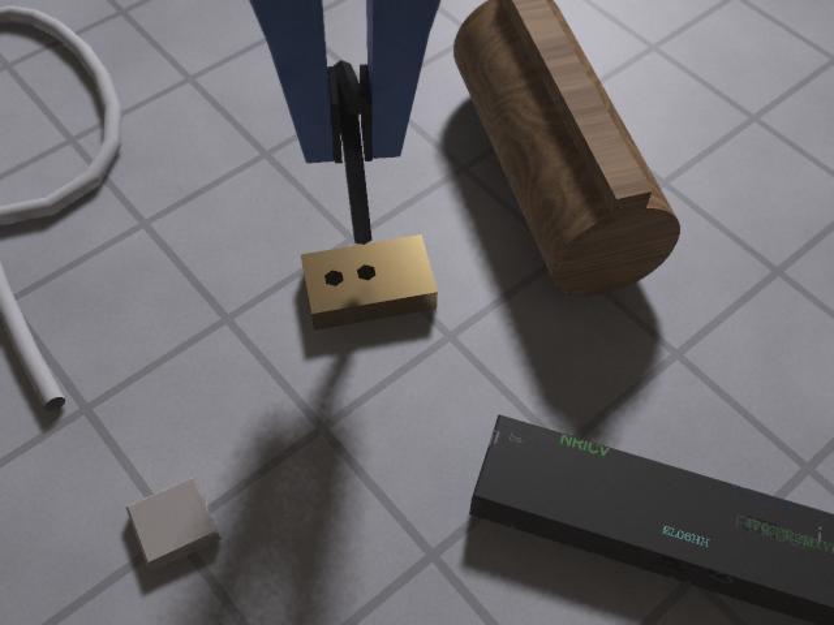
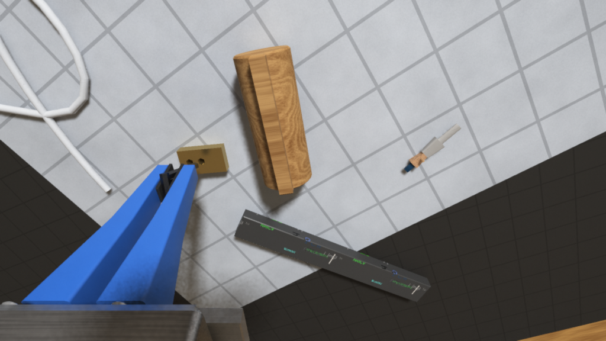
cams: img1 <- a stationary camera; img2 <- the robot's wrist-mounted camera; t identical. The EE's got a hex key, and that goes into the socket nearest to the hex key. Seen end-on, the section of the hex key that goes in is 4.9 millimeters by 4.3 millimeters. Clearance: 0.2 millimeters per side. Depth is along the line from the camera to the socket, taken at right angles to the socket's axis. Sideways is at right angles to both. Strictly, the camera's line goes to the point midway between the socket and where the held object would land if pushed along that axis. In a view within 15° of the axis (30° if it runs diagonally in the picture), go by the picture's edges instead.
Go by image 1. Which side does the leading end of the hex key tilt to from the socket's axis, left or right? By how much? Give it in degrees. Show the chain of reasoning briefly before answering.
Leading end at x=363, y=240
30 mm back along its center line: x=350, y=133
If it were straight, that would be at x=357, y=158
The difference has a component of 5.8 px left
At about 4.37 px/mm, that's 5.8 / 4.37 = 1.3 mm
Its rear end leans asin(1.3 / 30) = 2° that way, so its leading end points right
Answer: 2° right
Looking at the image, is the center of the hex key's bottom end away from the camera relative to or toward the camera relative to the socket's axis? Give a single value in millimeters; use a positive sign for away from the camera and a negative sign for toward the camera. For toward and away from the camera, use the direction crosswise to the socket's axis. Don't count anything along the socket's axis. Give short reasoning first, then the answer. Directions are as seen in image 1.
Image 1: leading end at x=363, y=240, socket at x=366, y=272
Image 2: leading end at x=195, y=165, socket at x=201, y=161
Let g be the gap along the axis, d the offset away from image 1's camera, and s the offset to the right in image 1
s ≈ -0.4 mm
In image 1 it looks 8.2 mm out along the axis: 0.59 g + 0.81 d = 8.2
In image 2 it looks 4.6 mm out along the axis: 0.51 g - 0.7 d - 0.5 s = 4.6
Solving: g = 11.3 mm, d = 1.9 mm
Answer: 1.9
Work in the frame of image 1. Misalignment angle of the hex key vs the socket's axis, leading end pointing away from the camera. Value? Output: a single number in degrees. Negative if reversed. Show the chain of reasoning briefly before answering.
If it were straight, the hex key would be seen about 38° from end-on
It's seen about 56° from end-on
Its rear end leans 56 - 38 = 18° away from the camera, so its leading end points toward the camera
Answer: -18
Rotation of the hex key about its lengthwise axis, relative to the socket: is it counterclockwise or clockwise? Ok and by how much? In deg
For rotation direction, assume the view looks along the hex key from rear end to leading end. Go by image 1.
1° counterclockwise
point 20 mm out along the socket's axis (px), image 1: x=363, y=224
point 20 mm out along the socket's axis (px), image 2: x=192, y=174
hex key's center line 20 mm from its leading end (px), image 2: x=183, y=170
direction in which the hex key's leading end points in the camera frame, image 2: [0.04, -0.15, 0.99]
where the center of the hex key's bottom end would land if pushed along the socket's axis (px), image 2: x=200, y=159
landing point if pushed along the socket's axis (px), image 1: x=364, y=266
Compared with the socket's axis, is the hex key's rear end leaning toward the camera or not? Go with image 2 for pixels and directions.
yes
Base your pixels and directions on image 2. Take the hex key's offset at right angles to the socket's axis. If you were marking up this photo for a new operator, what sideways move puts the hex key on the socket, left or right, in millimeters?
Right, 1.5 mm
